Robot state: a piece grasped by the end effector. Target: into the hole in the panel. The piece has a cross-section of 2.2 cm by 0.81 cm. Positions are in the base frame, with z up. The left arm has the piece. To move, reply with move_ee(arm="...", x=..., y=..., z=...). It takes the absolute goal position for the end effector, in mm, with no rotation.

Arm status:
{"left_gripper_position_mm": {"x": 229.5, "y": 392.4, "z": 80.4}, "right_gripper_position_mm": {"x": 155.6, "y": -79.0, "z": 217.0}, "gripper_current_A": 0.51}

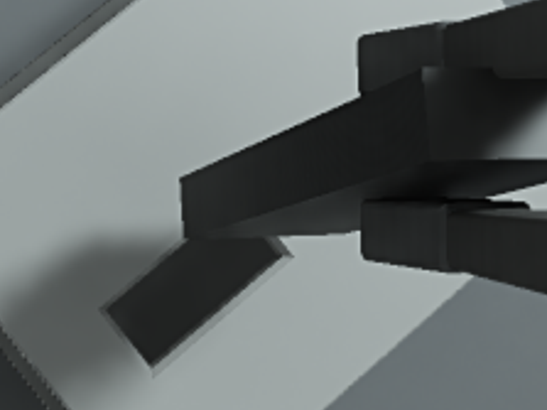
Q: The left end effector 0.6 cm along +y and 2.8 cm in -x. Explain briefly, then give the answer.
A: Now at {"x": 229.5, "y": 392.4, "z": 80.4}
Move by {"x": -28.0, "y": 6.0, "z": 0.0}
x: 229.5 - 28.0 = 201.5
y: 392.4 + 6.0 = 398.4
z: 80.4 + 0.0 = 80.4
=> move_ee(arm="left", x=201.5, y=398.4, z=80.4)
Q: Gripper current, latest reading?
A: 0.51 A
